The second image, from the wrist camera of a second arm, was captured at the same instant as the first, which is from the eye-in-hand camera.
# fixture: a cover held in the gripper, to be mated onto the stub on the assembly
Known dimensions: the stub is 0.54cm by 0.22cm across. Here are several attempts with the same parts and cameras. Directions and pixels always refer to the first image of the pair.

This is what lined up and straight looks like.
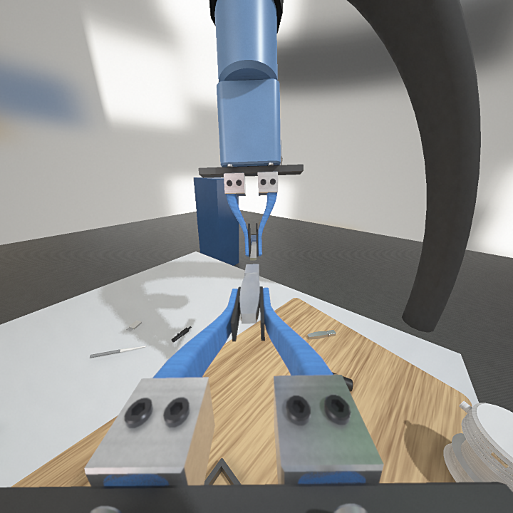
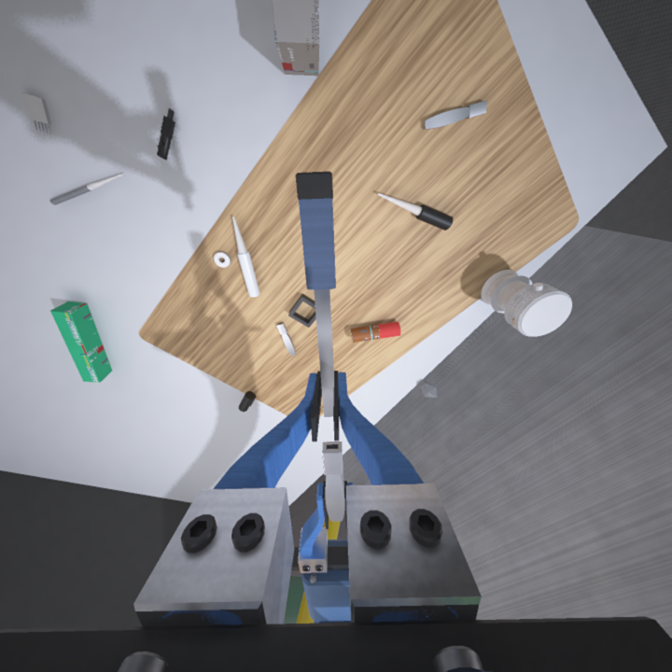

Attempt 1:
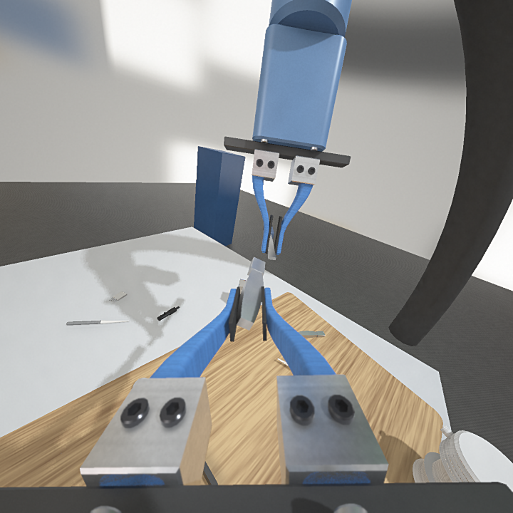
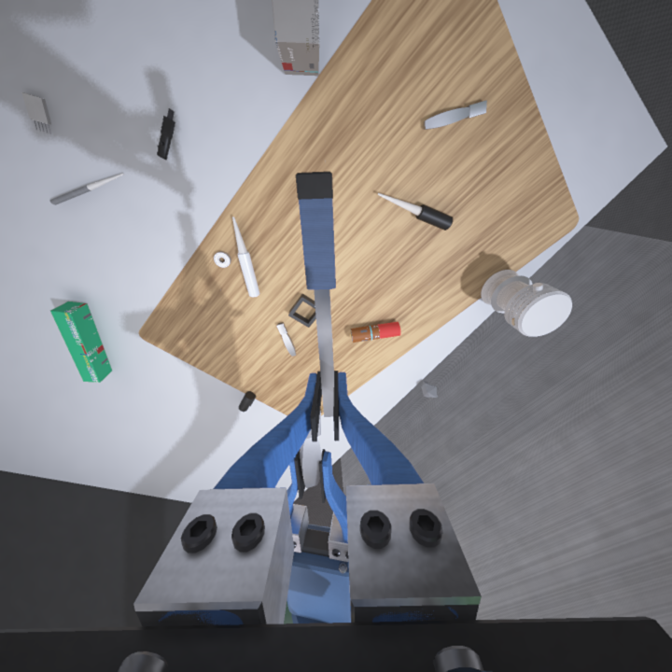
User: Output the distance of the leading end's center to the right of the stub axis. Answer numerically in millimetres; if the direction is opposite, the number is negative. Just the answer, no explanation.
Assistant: -10.4
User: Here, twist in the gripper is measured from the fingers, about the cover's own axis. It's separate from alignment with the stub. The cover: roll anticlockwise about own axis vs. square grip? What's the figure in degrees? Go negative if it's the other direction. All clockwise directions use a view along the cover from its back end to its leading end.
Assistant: -26.8
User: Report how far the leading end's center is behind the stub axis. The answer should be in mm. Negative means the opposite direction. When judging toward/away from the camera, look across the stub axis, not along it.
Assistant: 2.7
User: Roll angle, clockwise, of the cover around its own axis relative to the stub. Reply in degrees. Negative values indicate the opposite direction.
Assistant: 17.0
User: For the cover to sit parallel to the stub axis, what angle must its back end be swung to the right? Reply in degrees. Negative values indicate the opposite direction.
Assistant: 4.8
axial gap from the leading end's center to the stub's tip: 0.6 mm

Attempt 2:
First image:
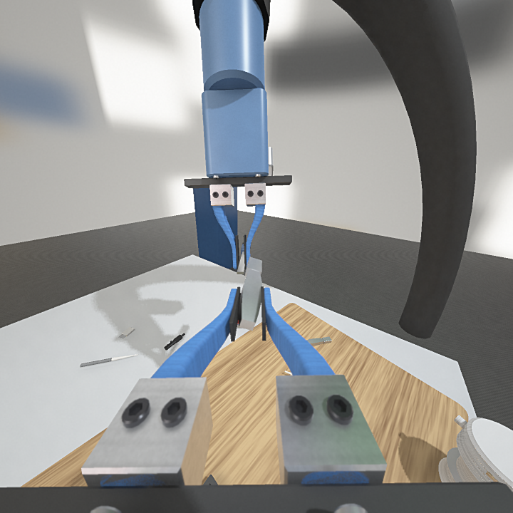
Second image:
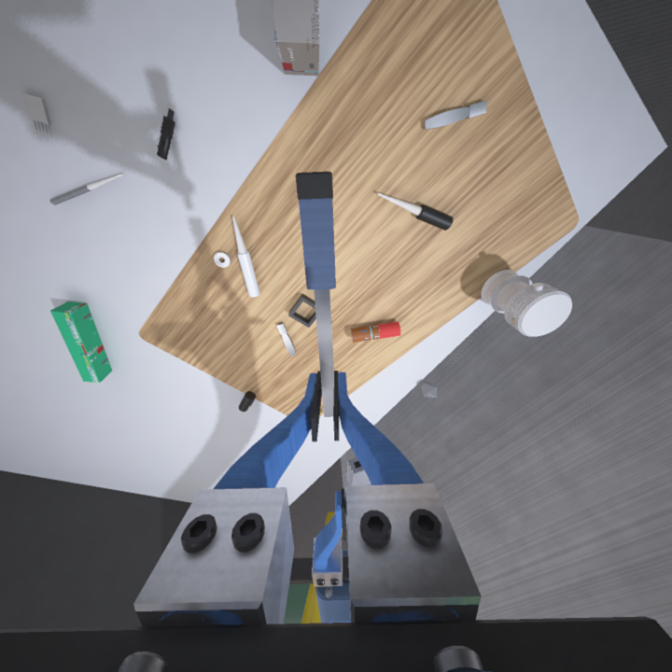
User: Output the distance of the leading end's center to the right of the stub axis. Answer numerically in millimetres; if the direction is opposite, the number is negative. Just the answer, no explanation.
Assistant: 9.7
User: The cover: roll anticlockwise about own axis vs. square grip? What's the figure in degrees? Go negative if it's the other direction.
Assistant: -19.4
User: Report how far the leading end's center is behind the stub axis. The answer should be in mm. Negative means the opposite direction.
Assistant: -16.0
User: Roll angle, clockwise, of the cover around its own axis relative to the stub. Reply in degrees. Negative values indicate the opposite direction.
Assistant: 19.5
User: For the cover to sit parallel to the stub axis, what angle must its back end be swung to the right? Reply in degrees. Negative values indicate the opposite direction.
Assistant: 1.0
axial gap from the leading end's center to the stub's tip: 13.2 mm

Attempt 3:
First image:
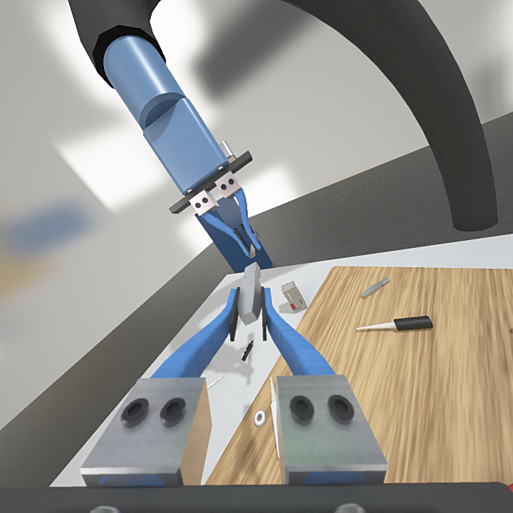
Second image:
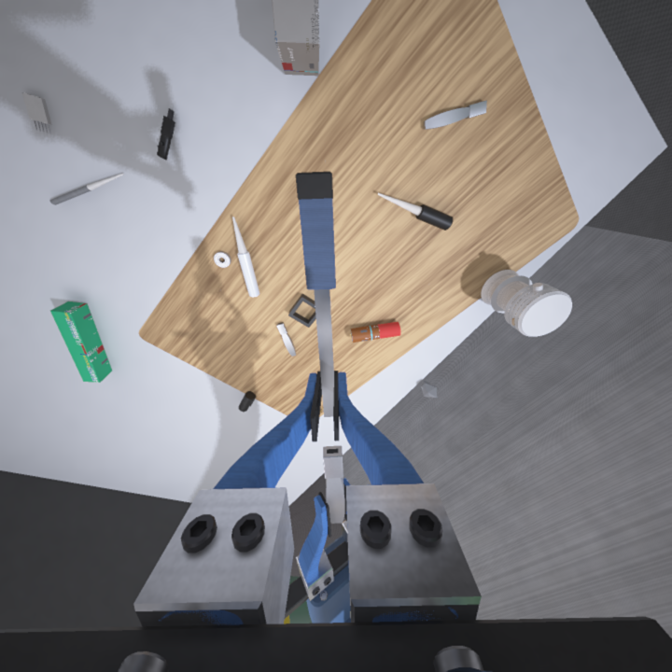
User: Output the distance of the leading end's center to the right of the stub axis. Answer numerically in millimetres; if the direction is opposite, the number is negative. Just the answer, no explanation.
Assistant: 0.7
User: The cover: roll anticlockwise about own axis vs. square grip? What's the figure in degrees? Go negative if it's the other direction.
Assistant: 29.3
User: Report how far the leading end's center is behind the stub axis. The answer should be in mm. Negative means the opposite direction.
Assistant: 1.0
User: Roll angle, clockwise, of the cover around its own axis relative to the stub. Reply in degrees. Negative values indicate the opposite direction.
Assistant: 2.1
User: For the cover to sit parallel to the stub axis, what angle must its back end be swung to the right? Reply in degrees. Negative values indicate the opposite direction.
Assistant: 0.0
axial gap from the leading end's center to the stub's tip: 25.1 mm
